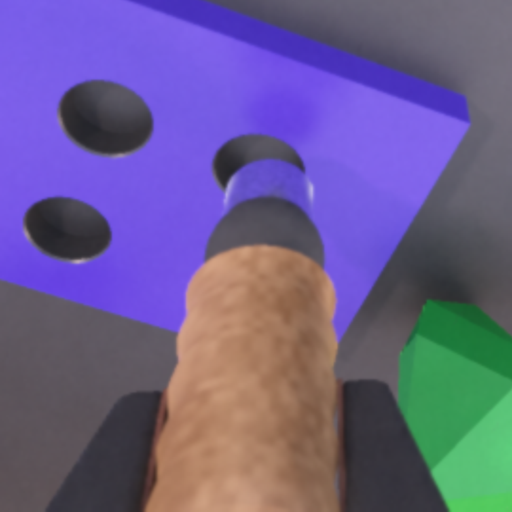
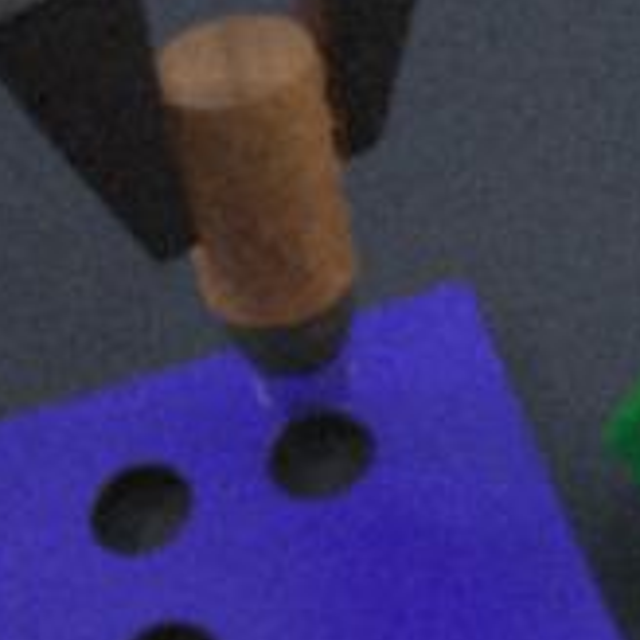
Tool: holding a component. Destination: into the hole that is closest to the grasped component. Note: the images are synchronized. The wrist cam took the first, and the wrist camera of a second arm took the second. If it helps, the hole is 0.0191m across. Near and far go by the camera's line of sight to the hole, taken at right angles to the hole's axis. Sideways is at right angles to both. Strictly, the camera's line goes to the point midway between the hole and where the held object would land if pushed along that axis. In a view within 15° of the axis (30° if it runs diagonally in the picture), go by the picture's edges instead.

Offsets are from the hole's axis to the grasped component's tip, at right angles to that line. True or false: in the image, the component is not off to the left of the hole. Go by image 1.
True
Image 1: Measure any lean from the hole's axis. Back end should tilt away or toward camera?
away
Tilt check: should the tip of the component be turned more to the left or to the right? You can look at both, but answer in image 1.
right
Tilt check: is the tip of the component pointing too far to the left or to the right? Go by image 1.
left
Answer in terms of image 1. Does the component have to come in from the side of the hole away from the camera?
No
